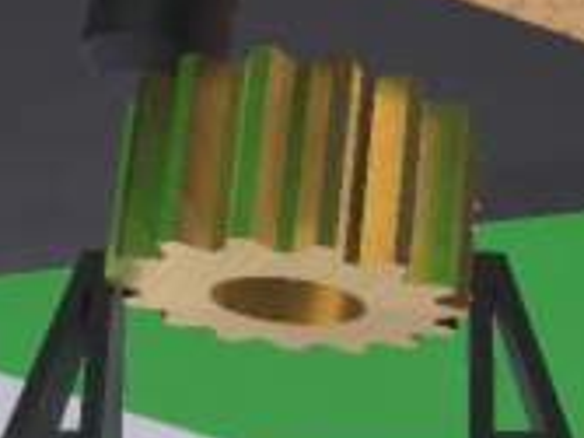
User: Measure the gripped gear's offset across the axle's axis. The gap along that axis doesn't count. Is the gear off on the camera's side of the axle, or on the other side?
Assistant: the camera's side
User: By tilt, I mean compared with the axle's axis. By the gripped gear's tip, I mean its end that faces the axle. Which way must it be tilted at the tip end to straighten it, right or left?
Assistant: right
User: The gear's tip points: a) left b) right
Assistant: a
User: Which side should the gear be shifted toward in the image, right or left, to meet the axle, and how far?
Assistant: Left, 13 mm
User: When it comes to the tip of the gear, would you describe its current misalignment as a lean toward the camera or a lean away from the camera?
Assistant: Away
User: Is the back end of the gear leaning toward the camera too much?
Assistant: Yes
